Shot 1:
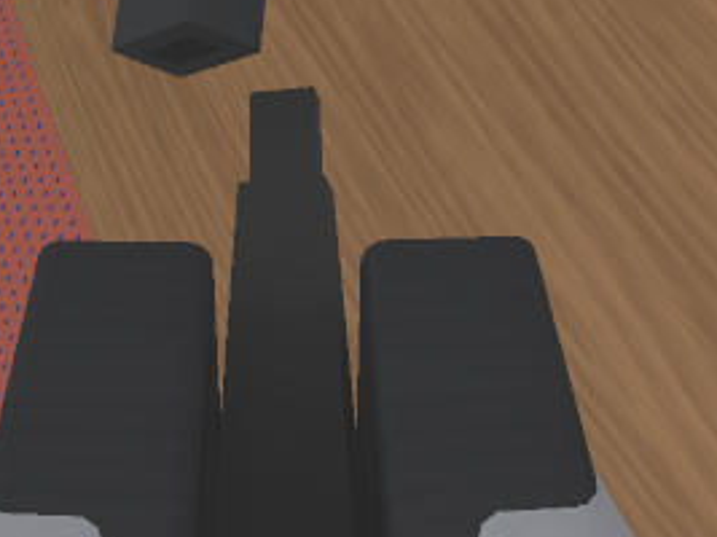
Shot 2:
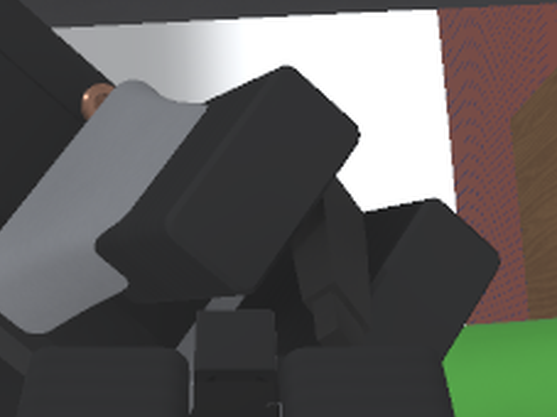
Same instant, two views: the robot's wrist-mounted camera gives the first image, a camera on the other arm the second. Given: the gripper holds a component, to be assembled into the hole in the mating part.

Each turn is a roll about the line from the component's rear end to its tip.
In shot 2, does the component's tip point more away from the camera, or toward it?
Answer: Toward
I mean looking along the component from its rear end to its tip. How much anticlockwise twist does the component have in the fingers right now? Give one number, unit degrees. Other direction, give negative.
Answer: 12
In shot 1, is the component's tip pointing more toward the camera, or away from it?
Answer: Away
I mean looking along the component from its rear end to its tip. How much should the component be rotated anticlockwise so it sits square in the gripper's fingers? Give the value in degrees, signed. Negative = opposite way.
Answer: -12
